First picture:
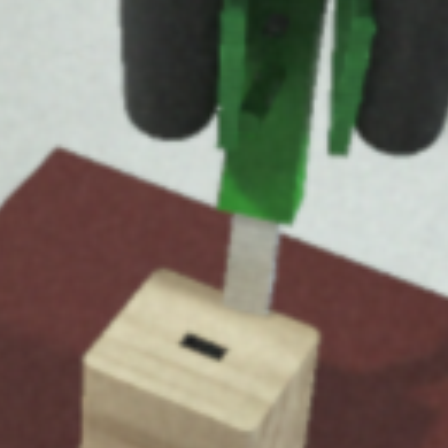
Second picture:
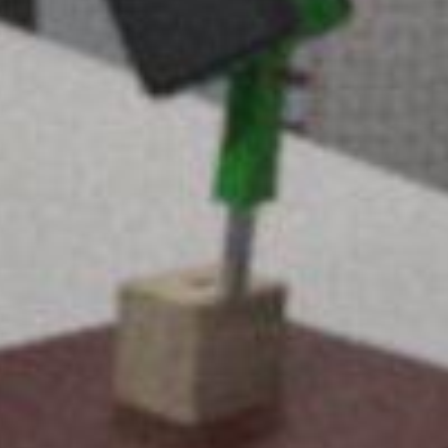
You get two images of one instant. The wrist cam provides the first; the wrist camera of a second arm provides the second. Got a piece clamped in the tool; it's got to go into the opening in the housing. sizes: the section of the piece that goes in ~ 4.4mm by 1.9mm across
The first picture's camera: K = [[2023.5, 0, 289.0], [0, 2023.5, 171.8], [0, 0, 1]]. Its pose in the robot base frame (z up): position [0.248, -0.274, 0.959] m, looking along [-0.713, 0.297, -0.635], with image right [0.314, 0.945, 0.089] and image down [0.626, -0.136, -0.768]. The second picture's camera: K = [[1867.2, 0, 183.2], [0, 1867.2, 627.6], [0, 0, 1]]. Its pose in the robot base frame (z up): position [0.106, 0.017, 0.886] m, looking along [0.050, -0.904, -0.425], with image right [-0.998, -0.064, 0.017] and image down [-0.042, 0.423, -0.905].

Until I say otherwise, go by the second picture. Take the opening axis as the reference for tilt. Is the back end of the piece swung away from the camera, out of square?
No
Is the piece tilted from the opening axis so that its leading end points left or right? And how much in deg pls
5° left
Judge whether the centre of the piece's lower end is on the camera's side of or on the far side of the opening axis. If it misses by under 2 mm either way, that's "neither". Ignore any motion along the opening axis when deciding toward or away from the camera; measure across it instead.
Camera's side
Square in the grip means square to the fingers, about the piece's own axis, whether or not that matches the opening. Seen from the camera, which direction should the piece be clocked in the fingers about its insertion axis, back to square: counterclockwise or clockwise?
counterclockwise
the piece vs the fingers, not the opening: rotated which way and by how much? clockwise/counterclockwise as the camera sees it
clockwise, 13°
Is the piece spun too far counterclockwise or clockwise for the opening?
Counterclockwise
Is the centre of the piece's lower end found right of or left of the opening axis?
Right
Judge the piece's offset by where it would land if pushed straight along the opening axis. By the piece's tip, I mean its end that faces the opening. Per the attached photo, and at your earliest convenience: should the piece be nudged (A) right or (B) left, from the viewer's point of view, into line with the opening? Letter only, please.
B
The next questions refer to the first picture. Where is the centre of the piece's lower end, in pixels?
(245, 306)
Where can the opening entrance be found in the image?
(203, 346)
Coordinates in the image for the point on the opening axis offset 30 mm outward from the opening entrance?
(225, 99)
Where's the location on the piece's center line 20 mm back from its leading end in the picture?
(269, 135)
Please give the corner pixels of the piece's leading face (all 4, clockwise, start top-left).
(226, 295), (269, 306), (265, 317), (221, 306)
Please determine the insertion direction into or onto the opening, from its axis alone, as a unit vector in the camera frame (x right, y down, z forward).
[-0.09, 0.77, 0.63]
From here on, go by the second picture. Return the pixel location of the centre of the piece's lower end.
(232, 292)
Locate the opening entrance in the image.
(202, 282)
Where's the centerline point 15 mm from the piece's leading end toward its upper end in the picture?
(246, 179)
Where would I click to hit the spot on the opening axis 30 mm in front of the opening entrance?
(207, 49)
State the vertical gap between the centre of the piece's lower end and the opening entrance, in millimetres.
0.3
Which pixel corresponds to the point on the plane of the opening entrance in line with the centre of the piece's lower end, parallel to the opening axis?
(232, 294)
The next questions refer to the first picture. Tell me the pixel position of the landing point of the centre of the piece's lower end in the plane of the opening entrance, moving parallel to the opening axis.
(245, 308)
